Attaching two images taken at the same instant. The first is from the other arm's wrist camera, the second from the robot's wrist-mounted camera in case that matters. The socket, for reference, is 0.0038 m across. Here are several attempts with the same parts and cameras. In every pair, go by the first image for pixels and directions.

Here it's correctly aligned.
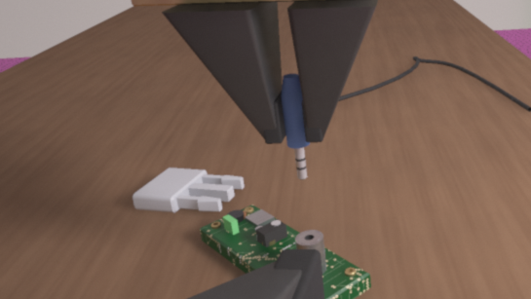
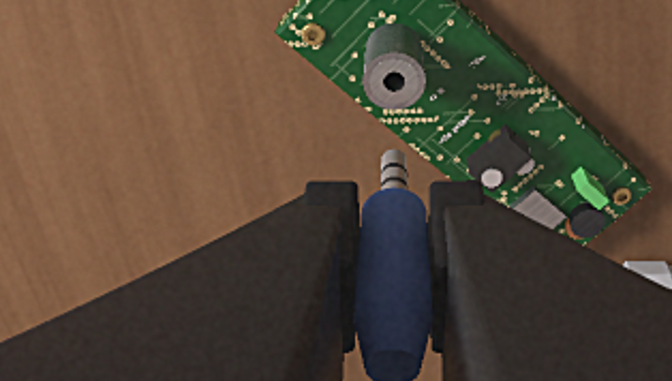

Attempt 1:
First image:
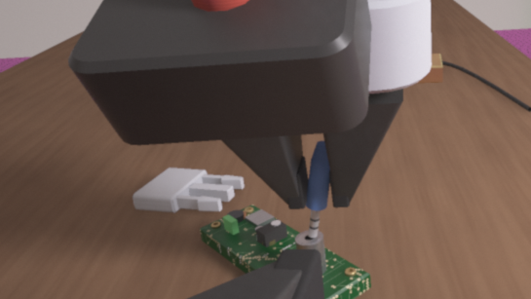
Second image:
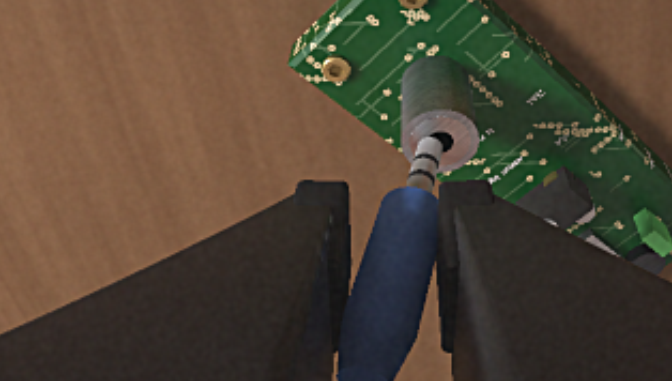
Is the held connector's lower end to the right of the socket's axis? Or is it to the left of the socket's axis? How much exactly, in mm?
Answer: right, 1 mm

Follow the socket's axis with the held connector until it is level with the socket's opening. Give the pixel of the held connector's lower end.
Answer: x=312, y=237
